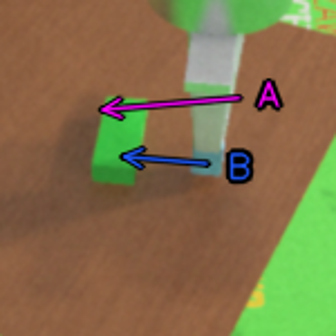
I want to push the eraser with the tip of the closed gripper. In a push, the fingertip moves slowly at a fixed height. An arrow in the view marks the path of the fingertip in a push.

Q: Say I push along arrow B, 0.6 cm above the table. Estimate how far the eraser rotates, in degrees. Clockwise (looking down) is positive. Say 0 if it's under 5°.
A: 23
